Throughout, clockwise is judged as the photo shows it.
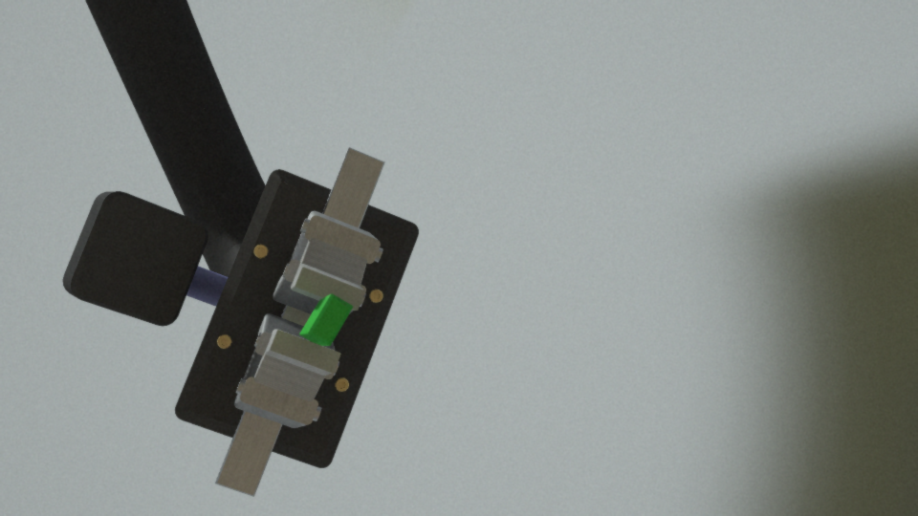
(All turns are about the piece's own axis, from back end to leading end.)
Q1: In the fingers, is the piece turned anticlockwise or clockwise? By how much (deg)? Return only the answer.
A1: 9 degrees clockwise
